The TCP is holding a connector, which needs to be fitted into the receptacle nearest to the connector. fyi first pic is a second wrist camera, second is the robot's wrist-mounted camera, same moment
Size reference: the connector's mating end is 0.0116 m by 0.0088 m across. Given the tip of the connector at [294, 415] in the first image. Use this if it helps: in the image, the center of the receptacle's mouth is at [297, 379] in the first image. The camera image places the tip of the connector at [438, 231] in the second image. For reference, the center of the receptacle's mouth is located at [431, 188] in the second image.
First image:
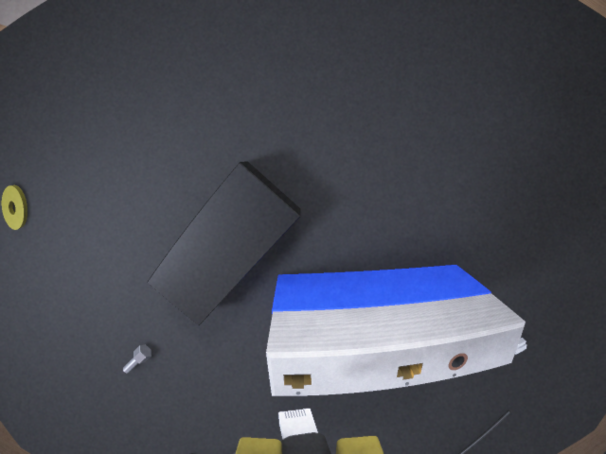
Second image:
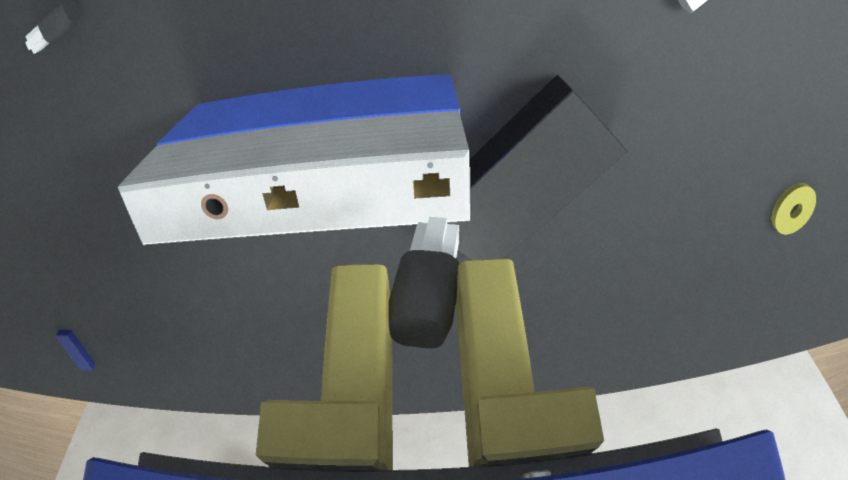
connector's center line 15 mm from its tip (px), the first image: [302, 444]
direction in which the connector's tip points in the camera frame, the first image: [-0.19, -0.17, 0.97]
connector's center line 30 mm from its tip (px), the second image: [421, 312]
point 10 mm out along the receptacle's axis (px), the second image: [433, 204]
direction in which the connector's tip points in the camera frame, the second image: [0.16, -0.65, 0.74]
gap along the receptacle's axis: 22 mm
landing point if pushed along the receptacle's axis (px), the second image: [435, 191]
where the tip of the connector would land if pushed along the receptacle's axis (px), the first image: [295, 377]
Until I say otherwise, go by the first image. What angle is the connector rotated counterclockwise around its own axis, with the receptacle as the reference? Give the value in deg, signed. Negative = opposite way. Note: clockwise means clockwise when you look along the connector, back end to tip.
-2
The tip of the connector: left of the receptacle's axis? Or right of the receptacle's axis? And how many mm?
left, 1 mm
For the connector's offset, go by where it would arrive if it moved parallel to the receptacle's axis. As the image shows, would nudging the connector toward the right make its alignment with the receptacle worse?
No
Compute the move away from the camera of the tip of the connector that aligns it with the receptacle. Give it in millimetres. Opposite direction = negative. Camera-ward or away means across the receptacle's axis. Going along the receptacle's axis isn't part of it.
+1
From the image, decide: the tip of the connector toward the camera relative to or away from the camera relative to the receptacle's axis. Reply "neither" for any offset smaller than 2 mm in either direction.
neither
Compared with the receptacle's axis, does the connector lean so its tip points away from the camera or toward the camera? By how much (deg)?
away, 4°
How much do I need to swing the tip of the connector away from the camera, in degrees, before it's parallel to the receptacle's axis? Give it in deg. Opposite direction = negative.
-4
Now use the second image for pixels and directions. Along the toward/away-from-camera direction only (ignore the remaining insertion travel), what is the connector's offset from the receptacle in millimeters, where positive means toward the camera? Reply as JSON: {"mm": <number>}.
{"mm": -1}
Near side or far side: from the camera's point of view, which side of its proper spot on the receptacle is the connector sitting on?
Far side
